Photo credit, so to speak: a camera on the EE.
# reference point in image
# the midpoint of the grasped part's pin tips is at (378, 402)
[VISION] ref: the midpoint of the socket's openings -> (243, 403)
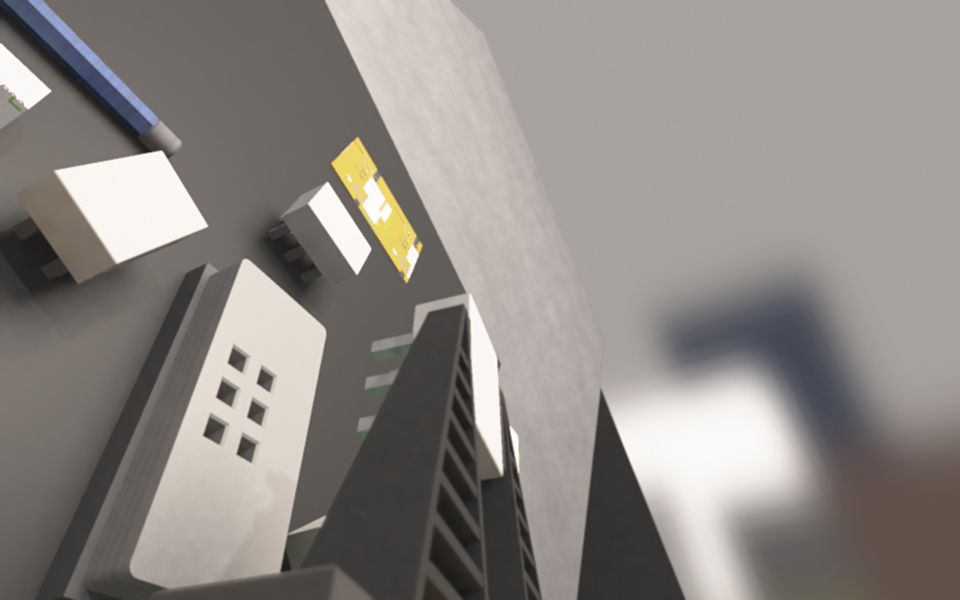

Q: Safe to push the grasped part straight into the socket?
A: Not yet. Swing the grasped part's tail end 7° up in the image and 8° toward the camera, pivoting on its leading end. Turn it 5° counterclockwise, as seen from its tail end. Shift the grasped part 11.8 mm up in the image and 9.2 mm away from the camera. Then slide it straight in.

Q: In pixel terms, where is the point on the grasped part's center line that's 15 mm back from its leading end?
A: (435, 391)

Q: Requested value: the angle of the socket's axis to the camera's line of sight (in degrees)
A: 47°

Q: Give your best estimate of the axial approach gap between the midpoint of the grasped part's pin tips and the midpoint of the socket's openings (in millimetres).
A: 48.4 mm

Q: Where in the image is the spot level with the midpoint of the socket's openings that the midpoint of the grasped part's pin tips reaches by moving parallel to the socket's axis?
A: (232, 451)

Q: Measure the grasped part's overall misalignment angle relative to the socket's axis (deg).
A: 10°
